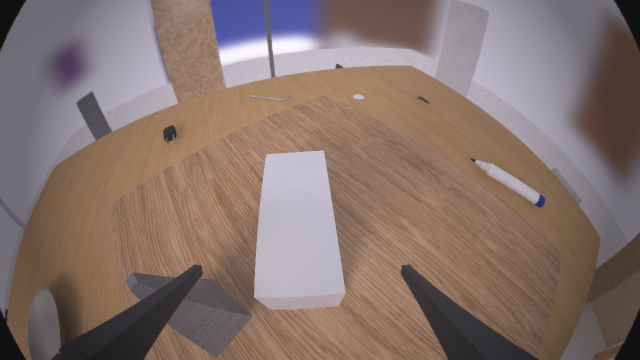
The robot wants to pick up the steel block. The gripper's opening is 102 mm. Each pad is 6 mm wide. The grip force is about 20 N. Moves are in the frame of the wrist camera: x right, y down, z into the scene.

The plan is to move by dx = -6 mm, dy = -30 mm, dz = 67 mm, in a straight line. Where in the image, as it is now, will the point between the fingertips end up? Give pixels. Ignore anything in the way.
[297, 199]

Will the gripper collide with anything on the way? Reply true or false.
false
